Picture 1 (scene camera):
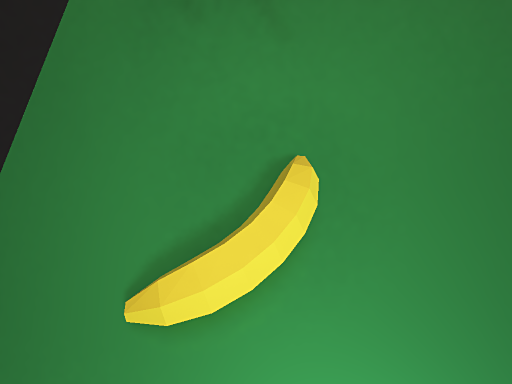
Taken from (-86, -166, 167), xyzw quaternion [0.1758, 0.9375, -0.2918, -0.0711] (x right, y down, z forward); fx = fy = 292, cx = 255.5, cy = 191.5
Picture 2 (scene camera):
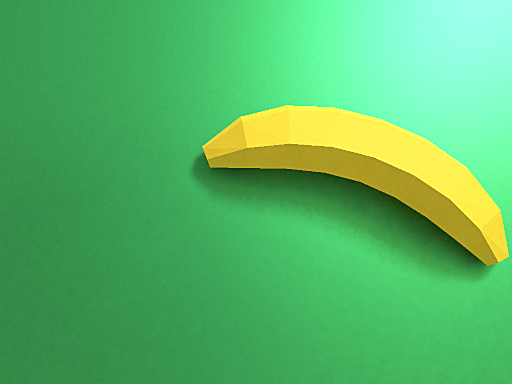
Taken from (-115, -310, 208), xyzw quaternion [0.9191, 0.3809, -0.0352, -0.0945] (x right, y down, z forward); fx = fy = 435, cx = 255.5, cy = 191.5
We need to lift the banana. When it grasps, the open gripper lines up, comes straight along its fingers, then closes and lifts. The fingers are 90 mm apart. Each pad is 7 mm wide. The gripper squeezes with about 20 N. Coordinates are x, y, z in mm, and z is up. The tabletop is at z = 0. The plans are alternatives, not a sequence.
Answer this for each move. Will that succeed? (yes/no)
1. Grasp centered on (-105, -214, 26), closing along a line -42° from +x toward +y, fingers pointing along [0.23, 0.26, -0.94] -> no
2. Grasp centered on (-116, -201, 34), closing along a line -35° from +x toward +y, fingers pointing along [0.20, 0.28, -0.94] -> no
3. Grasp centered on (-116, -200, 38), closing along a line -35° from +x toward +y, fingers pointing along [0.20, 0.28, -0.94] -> no
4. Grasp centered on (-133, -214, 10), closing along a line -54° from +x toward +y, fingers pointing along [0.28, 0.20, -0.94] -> yes
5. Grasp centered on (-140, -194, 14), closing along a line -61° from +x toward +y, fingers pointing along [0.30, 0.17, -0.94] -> no
